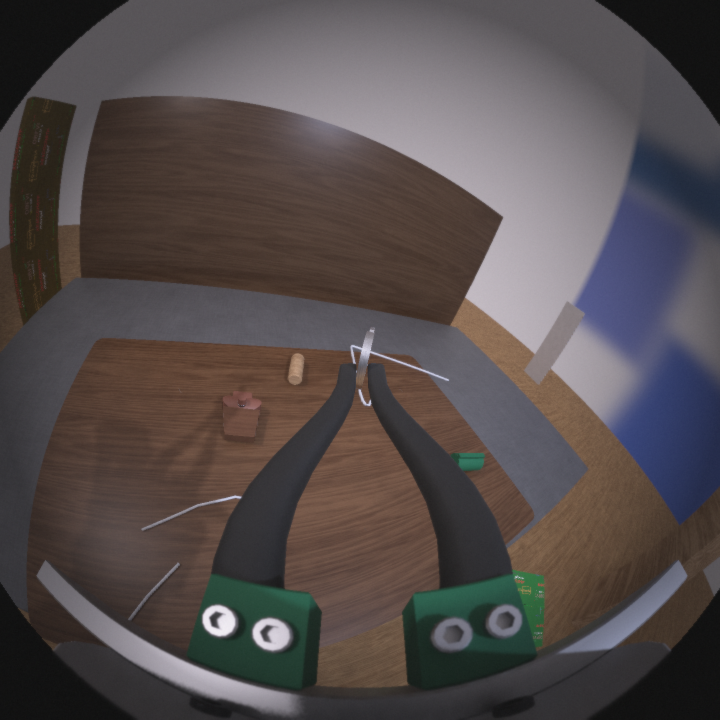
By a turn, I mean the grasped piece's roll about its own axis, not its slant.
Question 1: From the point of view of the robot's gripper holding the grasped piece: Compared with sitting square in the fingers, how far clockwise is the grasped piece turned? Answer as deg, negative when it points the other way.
+11
